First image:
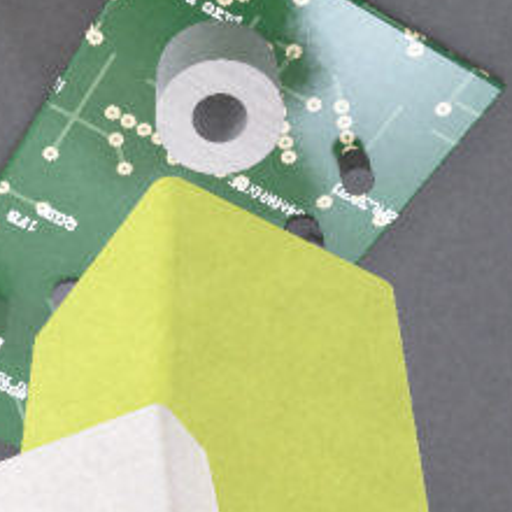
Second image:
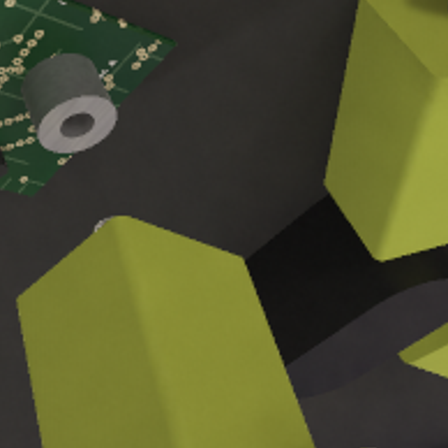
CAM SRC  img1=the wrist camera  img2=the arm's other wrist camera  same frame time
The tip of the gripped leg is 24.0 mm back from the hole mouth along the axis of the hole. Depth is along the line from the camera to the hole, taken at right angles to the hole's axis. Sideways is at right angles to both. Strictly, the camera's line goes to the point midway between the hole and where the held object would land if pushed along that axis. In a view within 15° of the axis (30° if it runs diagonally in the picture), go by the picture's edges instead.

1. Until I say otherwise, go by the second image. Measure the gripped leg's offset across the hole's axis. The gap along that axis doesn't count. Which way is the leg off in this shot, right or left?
It's off to the left.

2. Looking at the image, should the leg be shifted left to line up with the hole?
No

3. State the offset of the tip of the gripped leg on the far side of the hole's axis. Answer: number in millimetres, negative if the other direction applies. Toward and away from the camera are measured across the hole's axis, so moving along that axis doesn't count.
-2.5

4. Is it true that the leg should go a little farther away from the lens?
Yes

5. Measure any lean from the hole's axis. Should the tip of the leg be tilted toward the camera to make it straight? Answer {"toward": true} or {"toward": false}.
{"toward": true}

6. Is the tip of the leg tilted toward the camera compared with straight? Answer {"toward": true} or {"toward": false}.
{"toward": false}

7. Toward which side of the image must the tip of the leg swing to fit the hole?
Left

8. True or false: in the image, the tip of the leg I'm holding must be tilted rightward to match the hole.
False
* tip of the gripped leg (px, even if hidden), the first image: (207, 247)
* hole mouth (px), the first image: (219, 118)
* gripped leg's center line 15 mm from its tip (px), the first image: (208, 353)
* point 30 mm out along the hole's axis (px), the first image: (228, 263)
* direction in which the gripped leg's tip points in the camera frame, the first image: [0.07, -0.63, 0.77]
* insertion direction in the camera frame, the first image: [0.07, -0.53, 0.84]
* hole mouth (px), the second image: (77, 125)
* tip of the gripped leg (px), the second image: (112, 226)
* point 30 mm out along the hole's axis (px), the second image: (136, 262)
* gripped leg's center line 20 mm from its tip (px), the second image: (142, 338)
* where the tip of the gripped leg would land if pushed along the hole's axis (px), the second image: (67, 120)
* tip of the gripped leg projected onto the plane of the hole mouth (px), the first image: (203, 135)

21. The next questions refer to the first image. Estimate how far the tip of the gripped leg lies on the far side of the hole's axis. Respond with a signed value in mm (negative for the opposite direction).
2.0

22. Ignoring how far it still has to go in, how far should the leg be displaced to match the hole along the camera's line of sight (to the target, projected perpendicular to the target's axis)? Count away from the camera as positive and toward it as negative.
-2.0 mm
